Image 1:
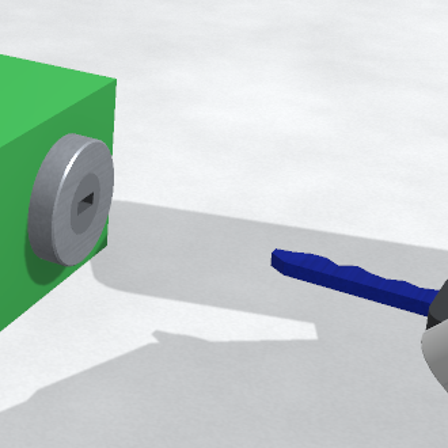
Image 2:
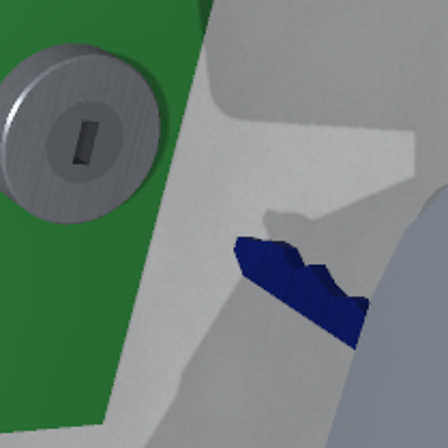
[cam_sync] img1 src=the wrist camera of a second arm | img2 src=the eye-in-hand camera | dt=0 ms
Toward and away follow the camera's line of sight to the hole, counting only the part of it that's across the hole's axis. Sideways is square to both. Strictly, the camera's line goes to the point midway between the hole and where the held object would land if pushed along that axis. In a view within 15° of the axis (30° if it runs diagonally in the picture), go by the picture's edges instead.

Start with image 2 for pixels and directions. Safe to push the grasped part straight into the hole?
Yes. It's lined up and straight, so push it straight in.
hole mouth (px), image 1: [85, 203]
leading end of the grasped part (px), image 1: [272, 256]
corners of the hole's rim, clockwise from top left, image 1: [77, 202], [93, 191], [92, 204], [77, 216]
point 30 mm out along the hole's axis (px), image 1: [234, 245]
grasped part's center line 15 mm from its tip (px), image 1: [360, 281]
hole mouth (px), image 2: [85, 142]
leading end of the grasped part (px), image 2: [243, 243]
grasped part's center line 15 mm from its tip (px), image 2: [318, 292]
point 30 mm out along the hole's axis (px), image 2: [209, 222]
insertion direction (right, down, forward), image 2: [-0.70, -0.44, 0.57]
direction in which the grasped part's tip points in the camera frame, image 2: [-0.70, -0.44, 0.57]
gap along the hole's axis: 37.1 mm
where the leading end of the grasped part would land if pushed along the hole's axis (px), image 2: [86, 142]
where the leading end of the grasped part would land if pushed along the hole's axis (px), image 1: [85, 203]
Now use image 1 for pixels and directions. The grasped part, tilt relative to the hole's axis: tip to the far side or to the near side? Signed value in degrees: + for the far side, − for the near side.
0
